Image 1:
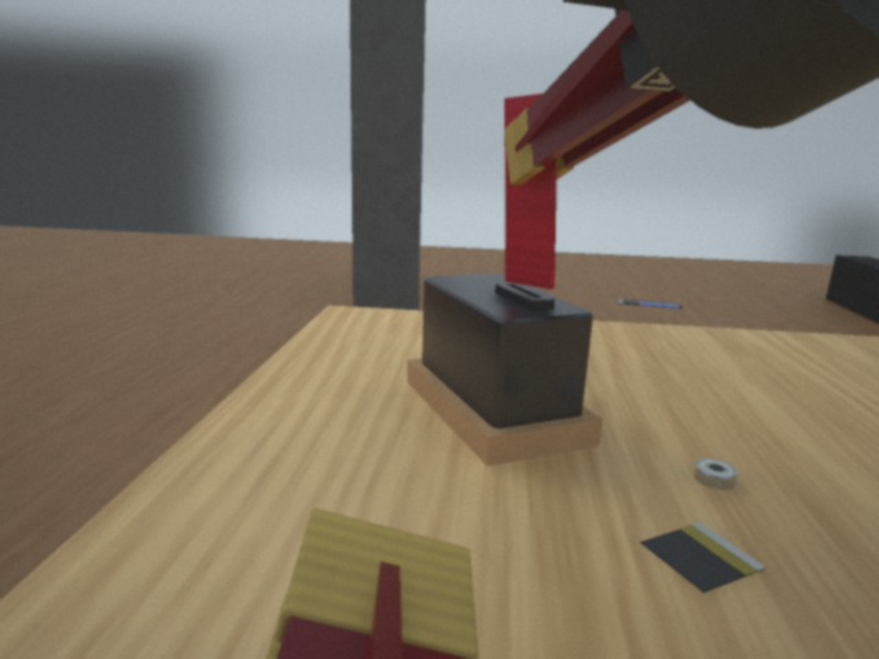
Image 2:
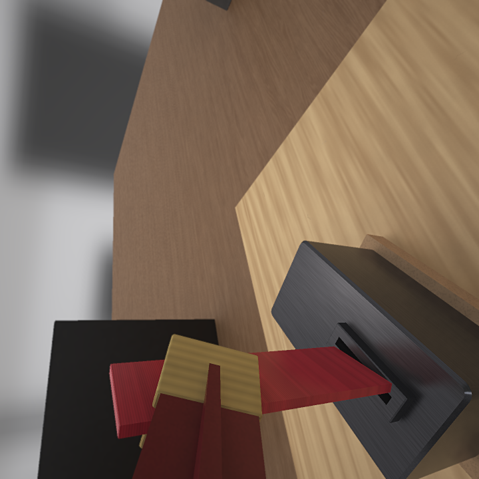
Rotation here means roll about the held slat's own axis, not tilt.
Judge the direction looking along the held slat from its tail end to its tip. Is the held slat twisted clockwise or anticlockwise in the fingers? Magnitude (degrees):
Anticlockwise, 19.9°
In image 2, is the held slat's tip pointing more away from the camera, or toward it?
Away
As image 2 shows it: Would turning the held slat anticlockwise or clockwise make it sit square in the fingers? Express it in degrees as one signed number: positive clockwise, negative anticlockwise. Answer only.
19.9
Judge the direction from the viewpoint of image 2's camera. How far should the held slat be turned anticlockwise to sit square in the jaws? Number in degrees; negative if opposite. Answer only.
-19.9
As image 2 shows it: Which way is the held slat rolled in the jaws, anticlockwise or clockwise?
Anticlockwise
